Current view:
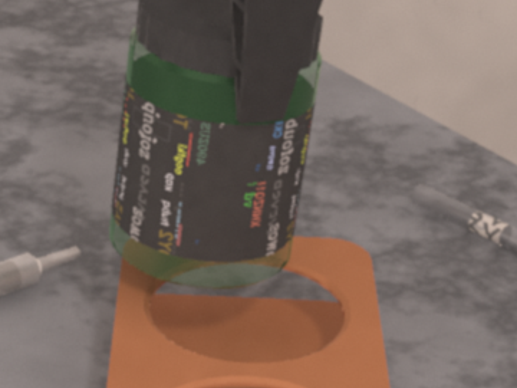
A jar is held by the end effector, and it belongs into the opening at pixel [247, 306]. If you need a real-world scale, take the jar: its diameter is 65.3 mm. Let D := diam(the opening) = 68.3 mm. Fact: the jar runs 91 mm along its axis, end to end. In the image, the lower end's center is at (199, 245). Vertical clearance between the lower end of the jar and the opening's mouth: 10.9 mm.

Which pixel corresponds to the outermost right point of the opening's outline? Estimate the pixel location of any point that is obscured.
(344, 311)
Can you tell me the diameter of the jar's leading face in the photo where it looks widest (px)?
171 px
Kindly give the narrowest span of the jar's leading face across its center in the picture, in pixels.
81 px
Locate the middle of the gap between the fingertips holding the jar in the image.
(225, 76)
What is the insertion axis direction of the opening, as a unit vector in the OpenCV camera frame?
[-0.03, 0.89, 0.46]
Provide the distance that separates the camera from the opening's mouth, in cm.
59.8 cm
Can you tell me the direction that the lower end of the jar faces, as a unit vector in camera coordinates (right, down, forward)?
[-0.11, 0.89, 0.44]
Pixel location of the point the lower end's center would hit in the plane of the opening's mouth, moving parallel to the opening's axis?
(198, 271)
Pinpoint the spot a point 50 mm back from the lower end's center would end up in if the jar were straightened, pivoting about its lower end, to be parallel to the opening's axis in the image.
(205, 118)
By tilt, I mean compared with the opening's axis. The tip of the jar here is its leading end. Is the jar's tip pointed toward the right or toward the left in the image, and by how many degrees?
Toward the left, 4°
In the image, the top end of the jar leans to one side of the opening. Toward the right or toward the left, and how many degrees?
Toward the right, 4°
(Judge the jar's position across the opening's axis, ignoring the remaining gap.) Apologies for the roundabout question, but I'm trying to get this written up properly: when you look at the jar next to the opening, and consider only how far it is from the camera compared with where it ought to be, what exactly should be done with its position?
Move it closer to the camera
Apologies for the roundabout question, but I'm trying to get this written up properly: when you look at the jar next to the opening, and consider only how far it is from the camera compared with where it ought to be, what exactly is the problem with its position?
It's too far from the camera
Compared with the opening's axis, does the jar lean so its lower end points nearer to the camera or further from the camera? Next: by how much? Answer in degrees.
nearer, 1°
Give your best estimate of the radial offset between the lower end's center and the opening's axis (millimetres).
28.3 mm
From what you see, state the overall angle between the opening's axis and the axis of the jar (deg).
5°
